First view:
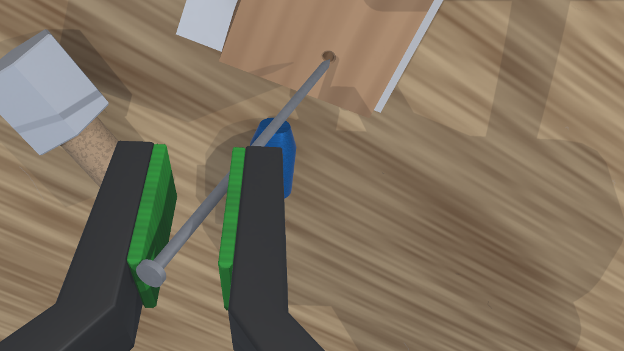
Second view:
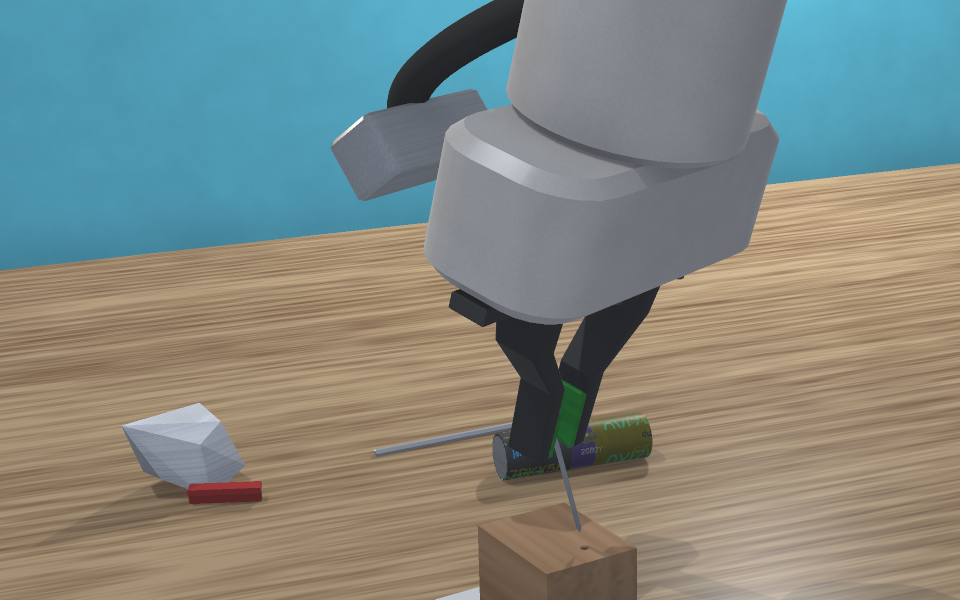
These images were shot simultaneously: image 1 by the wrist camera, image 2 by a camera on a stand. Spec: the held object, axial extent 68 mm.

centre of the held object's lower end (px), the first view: [329, 59]
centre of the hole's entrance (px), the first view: [328, 57]
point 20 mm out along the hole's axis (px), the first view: [330, 100]
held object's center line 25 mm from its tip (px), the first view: [282, 116]
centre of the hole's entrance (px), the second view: [584, 547]
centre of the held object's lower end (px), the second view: [580, 532]
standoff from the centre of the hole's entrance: 5.4 mm
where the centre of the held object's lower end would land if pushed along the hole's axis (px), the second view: [580, 546]
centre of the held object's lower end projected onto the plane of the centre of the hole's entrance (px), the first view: [329, 49]
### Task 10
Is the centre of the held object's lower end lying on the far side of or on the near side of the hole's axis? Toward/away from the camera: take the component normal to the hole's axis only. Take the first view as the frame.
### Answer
near side
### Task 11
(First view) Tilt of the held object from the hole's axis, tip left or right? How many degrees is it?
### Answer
22° right
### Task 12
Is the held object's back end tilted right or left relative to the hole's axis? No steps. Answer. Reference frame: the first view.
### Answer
left
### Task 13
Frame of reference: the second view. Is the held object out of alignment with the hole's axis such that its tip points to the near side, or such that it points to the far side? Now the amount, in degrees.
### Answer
19° to the far side
